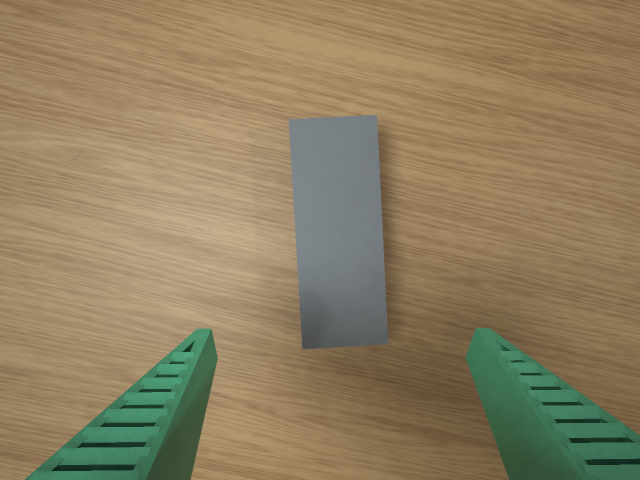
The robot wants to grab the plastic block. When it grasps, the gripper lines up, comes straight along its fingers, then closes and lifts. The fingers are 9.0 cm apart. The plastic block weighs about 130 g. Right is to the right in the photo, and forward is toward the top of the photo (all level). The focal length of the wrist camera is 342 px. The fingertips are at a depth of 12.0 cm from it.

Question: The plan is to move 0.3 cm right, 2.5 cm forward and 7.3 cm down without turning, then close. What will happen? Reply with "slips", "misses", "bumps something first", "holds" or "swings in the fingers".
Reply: holds

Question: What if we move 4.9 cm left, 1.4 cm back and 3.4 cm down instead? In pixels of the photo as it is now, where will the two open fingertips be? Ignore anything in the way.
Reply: (127, 347) and (328, 347)

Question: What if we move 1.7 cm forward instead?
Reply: (214, 295) and (471, 295)
